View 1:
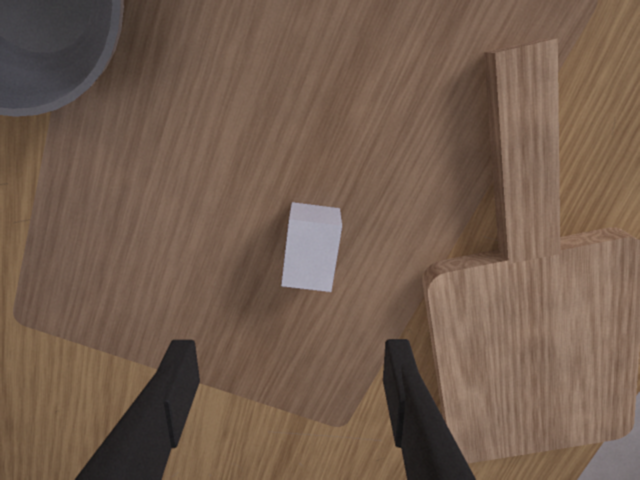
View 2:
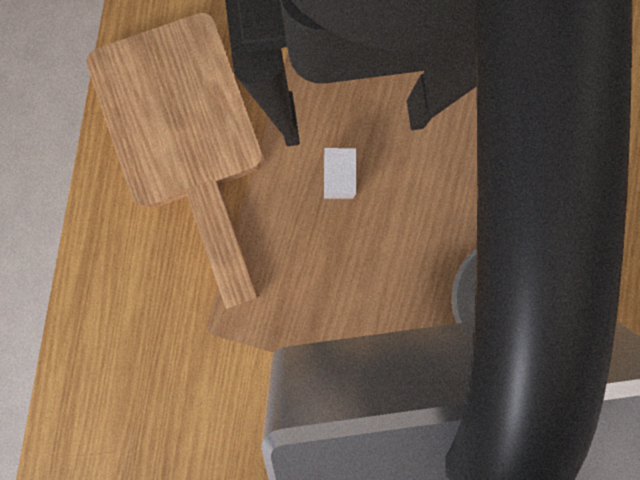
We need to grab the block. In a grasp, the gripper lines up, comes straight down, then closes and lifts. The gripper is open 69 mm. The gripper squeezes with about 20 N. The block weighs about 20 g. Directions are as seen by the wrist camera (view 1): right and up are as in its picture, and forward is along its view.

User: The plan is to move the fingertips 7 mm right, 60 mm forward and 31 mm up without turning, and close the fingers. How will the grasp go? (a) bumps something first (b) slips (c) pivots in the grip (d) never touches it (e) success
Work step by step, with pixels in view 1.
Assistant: Open fingertips: (243, 267) and (380, 267)
Their height above the table: 17 mm
Way in: clear.
The fingers overlap it by 7 mm from their tips.
Width at the pads: 26 mm
Once gripped, the pads press on it head-on.
Weight: about 20 g
Center of mass: (311, 246), 10 mm horizontally from the middle of where it's gripped
The pads can hold that.
Answer: e
